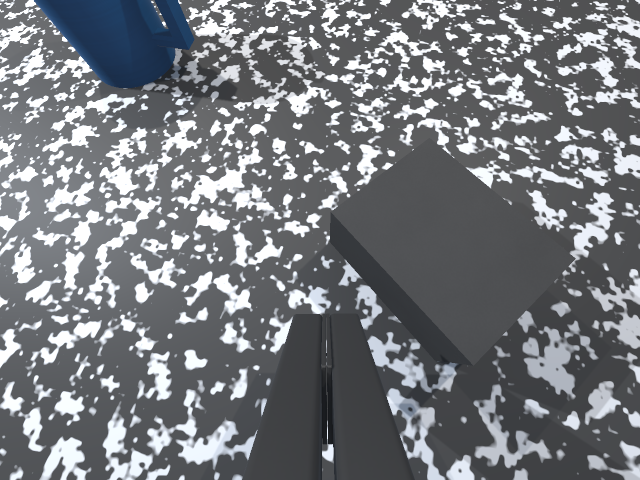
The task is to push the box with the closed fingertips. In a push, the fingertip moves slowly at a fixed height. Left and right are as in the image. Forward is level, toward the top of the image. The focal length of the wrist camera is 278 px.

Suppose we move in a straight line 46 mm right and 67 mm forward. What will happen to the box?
It slides, and turns clockwise by about 40° (seen from above).

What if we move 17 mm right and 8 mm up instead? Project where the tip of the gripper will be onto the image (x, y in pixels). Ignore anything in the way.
(368, 339)

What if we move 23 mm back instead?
(326, 400)
